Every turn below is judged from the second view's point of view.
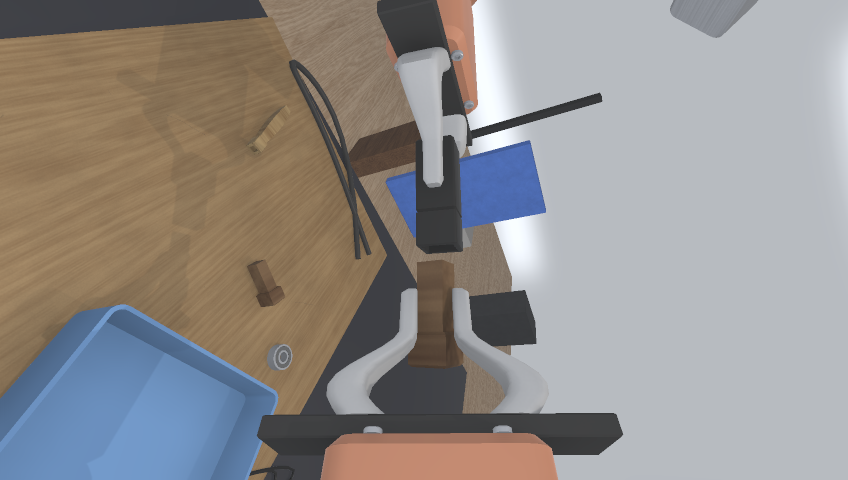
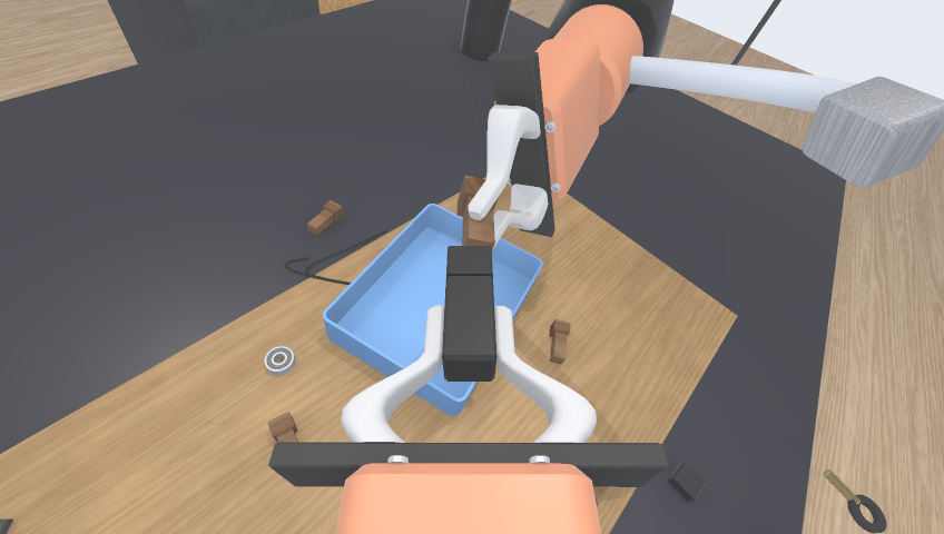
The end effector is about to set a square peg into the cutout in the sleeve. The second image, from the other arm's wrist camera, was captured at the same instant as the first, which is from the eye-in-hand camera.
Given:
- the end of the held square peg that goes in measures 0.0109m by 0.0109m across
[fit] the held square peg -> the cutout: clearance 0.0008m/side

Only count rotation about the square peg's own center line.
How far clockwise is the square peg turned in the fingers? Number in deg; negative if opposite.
27.1
